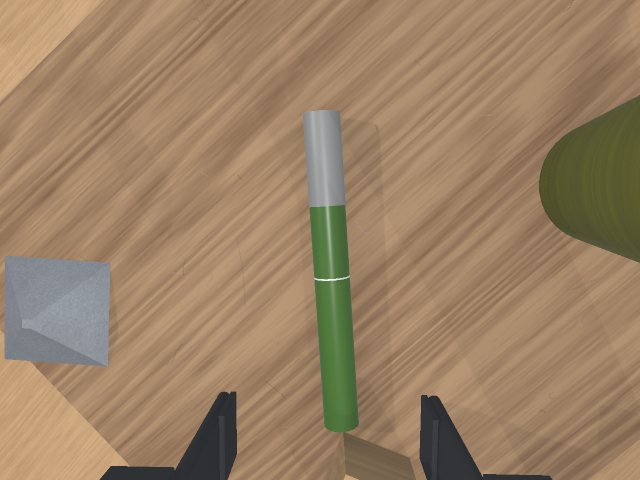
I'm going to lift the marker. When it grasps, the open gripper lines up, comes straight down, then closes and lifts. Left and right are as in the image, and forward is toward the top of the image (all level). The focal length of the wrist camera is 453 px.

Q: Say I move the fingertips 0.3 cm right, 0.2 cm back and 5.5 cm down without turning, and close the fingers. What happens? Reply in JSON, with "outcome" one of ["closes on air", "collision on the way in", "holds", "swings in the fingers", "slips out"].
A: {"outcome": "holds"}

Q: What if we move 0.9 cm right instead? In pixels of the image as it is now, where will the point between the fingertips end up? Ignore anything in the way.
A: (353, 424)

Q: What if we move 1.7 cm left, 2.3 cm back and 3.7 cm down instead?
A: (289, 433)

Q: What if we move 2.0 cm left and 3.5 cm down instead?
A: (280, 384)

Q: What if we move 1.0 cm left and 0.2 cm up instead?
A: (299, 427)

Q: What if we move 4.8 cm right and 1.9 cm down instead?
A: (453, 400)

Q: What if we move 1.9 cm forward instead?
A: (328, 372)
